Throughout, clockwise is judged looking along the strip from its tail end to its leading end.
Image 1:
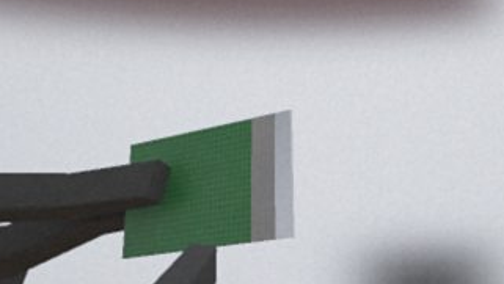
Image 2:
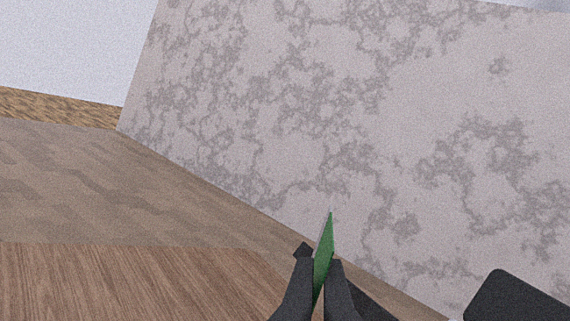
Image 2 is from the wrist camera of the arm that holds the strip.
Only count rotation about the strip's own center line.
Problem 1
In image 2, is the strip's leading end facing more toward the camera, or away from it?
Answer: away
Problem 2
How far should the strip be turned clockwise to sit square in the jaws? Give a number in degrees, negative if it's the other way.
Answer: -17.3
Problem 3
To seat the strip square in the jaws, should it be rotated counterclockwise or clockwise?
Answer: counterclockwise
